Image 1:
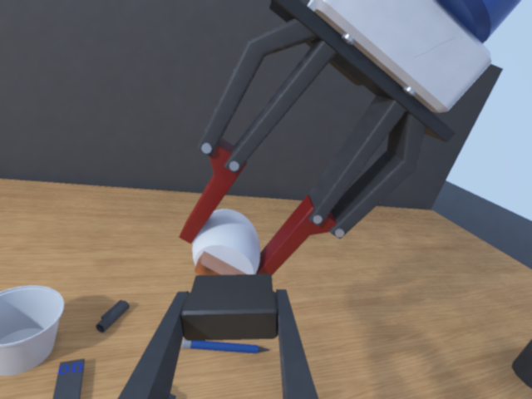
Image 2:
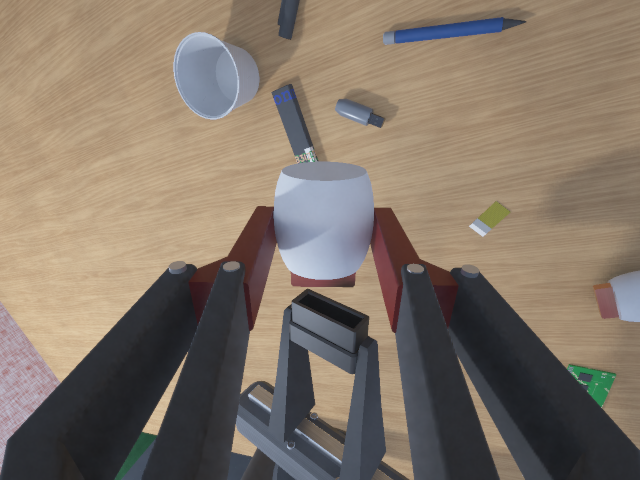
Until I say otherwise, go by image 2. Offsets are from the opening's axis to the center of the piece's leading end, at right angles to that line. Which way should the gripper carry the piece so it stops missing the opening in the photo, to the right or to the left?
It should carry it to the right.
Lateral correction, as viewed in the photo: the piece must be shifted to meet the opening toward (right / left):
Right
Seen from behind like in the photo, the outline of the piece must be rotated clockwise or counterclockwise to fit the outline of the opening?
clockwise
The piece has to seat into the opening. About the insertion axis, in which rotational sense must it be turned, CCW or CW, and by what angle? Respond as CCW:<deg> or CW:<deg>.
CW:35
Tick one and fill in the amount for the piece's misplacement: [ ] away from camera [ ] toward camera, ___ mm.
Away from camera, 7.4 mm
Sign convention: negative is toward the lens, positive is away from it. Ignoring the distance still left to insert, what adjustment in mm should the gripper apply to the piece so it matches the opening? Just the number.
-7.4
